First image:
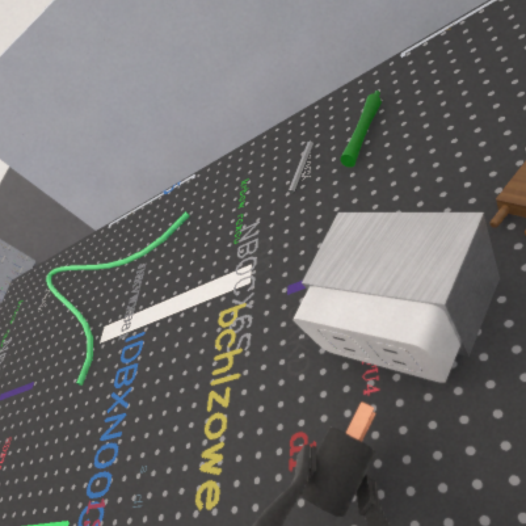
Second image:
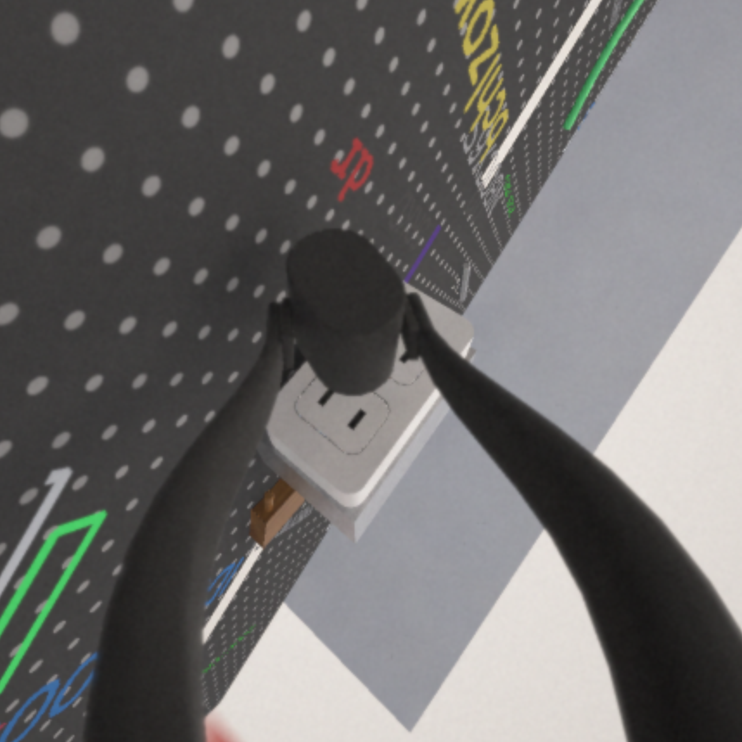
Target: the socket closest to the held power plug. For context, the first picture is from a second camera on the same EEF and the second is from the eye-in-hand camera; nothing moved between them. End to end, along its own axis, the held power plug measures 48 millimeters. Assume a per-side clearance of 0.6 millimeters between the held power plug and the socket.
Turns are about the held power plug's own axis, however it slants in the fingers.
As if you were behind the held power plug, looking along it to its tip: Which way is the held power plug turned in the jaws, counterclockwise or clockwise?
counterclockwise

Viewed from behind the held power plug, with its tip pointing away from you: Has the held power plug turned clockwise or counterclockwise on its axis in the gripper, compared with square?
counterclockwise

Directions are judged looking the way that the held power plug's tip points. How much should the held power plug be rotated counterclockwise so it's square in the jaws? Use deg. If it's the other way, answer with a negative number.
-26

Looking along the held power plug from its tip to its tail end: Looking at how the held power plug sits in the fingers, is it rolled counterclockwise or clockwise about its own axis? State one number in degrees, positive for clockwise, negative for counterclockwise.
26
